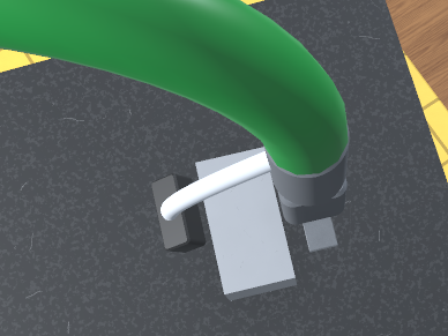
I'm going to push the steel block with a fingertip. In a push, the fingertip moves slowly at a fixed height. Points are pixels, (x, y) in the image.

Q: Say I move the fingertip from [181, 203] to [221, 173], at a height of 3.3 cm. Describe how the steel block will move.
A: It slides, and turns clockwise by about 20° (seen from above).
